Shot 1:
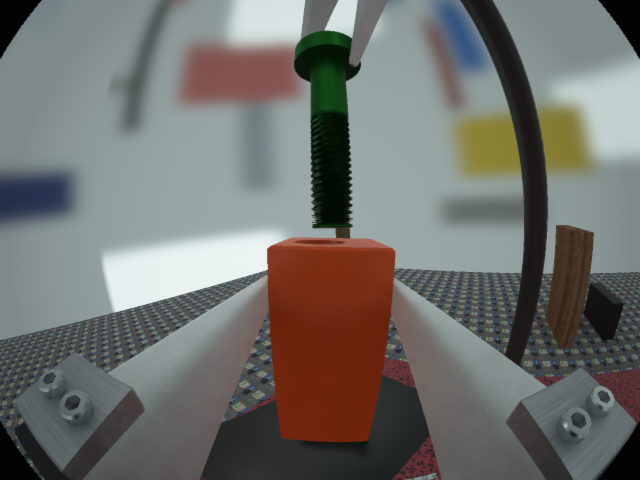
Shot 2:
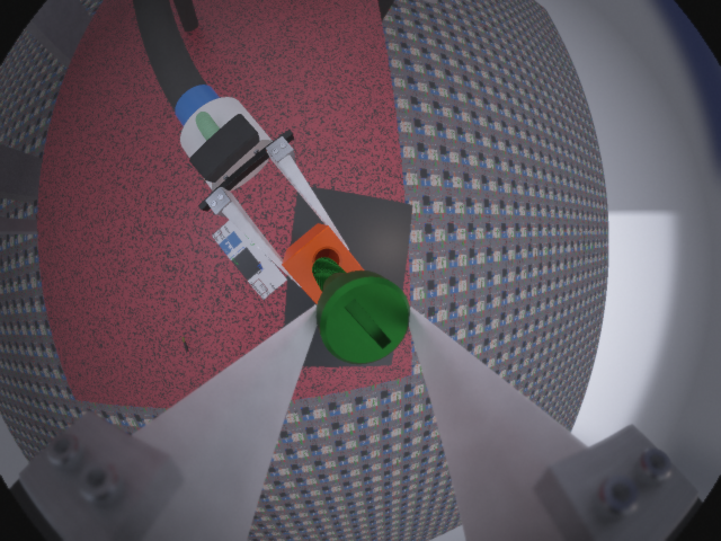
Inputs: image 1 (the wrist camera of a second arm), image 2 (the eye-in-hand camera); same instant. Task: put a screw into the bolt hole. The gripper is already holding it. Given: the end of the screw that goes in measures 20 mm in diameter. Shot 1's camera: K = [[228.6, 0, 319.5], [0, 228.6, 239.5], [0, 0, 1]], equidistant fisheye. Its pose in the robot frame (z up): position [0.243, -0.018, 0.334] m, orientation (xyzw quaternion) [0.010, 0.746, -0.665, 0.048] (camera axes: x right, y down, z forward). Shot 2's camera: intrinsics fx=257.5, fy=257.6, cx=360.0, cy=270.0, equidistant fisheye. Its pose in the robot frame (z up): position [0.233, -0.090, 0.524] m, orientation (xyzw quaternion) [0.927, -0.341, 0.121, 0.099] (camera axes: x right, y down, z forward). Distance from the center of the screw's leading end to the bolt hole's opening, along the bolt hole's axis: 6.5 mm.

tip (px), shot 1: (332, 227)
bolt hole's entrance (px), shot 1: (319, 241)
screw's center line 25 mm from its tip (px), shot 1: (331, 175)
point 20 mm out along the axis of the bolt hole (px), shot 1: (320, 198)
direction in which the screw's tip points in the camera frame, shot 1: [0.02, 1.00, 0.03]
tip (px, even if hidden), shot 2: (324, 269)
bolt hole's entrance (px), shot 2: (327, 261)
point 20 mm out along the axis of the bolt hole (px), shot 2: (330, 265)
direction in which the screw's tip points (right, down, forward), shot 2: [-0.30, -0.21, 0.93]
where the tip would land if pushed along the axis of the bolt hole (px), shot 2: (323, 267)
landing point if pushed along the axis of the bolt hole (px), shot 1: (332, 241)
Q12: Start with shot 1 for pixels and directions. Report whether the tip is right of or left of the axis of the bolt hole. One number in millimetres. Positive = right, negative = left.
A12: 5.8
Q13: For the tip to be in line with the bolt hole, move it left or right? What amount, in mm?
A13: 5.8 mm left
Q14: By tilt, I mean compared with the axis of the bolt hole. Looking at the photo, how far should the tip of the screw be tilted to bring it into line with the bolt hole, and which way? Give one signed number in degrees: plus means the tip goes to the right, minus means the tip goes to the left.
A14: -2°
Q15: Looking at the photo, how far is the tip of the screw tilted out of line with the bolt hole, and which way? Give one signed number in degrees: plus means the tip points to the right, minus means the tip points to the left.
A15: 2°
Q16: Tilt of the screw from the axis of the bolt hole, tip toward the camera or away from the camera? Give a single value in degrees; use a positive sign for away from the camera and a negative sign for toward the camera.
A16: -3
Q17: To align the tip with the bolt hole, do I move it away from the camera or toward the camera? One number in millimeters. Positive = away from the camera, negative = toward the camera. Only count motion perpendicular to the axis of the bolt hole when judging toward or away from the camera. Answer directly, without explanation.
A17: -1.6
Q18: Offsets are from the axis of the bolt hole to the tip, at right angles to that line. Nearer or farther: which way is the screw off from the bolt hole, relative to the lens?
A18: Farther
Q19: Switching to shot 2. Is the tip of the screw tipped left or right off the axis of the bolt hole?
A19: left
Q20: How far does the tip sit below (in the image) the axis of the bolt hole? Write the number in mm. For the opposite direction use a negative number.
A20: 4.9
